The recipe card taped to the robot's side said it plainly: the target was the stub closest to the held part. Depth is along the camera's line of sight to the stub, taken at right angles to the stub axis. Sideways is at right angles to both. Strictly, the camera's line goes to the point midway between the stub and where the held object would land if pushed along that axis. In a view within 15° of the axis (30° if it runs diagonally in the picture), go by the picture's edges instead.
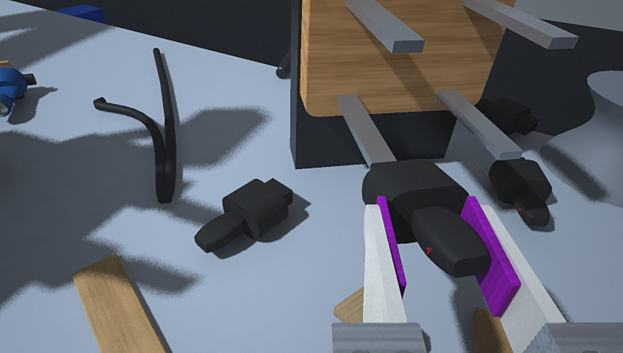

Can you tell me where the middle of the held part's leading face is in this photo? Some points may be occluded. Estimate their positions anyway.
[389, 172]

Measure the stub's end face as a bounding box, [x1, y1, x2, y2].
[370, 160, 396, 170]

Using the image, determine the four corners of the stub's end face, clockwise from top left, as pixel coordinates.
[372, 162], [396, 160], [395, 168], [370, 170]

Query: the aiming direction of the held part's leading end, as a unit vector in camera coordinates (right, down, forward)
[-0.18, -0.44, 0.88]

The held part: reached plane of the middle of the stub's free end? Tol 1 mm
no

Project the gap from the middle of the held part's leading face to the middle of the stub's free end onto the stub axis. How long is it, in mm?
6.4 mm

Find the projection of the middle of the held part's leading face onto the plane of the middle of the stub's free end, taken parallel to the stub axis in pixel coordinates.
[383, 162]

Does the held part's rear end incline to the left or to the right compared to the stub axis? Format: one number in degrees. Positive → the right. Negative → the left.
6

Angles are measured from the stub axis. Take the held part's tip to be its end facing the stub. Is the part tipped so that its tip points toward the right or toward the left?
Its tip points toward the left.

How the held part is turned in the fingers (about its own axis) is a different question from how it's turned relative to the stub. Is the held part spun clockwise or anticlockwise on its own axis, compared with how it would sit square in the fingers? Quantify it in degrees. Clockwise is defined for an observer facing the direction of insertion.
2 degrees anticlockwise

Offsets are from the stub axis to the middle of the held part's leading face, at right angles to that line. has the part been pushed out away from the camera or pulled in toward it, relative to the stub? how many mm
pulled in toward the camera, 1.4 mm

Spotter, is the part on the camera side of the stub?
Yes

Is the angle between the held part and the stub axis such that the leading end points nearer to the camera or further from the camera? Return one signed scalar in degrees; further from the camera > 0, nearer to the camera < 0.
11

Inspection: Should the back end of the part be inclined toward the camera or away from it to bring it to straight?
The back end should be inclined 11° away from the camera.

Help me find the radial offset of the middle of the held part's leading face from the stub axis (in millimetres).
1.5
